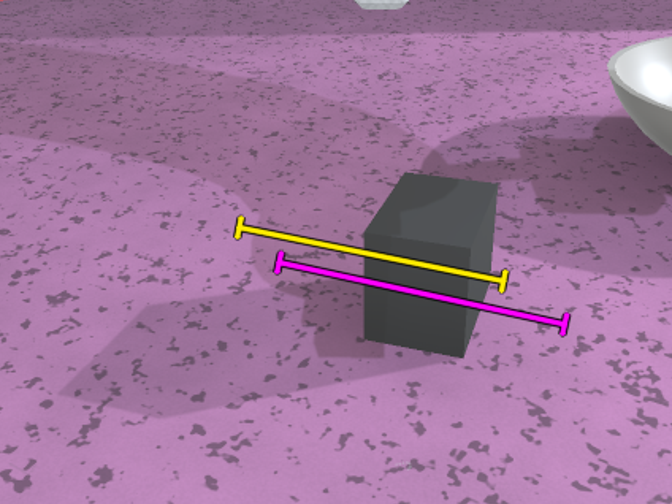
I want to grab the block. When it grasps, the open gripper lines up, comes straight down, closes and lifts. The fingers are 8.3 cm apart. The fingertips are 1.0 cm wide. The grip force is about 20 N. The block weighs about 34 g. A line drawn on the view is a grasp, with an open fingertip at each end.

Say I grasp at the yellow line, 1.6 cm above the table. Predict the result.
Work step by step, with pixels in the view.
Open fingertips: [239, 227] and [503, 281]
Way in: clear.
The fingers overlap it by 1.8 cm from their tips.
Width at the pads: 2.7 cm
Once gripped, the pads press on it head-on.
Weight: about 34 g
Center of mass: [432, 260], 0.2 cm horizontally from the middle of where it's gripped
The pads can hold that.
Answer: It's held firmly, and lifts cleanly.
